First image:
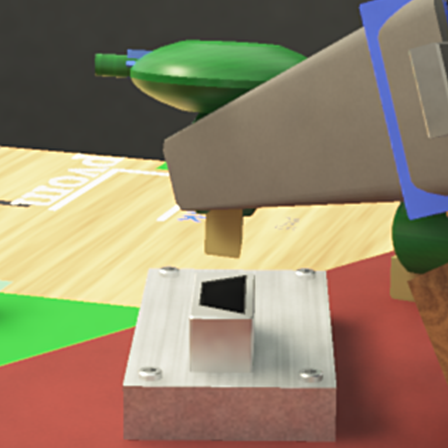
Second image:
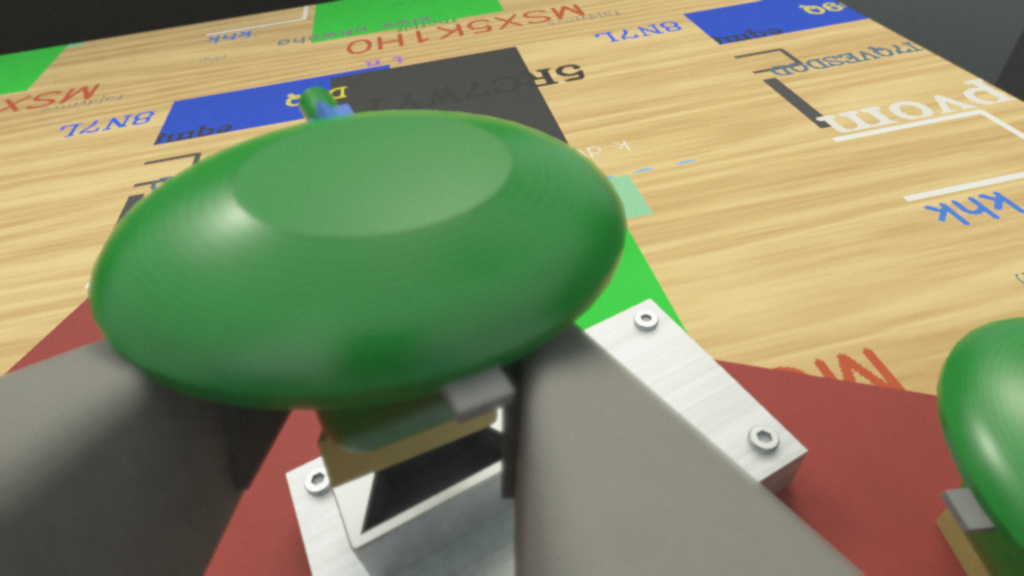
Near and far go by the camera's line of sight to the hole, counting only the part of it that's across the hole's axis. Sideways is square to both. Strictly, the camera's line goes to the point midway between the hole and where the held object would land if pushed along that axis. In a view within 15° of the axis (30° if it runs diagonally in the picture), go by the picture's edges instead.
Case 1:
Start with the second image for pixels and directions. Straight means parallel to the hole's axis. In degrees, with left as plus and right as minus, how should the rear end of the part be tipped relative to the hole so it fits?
+8.5°
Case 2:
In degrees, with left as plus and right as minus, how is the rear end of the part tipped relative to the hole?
-8.5°
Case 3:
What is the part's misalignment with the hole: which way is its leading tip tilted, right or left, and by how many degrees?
Left, 8.5 degrees
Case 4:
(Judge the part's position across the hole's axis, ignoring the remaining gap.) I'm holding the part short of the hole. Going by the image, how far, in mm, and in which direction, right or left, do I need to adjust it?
2.3 mm, right
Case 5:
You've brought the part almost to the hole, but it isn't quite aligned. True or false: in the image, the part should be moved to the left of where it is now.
False
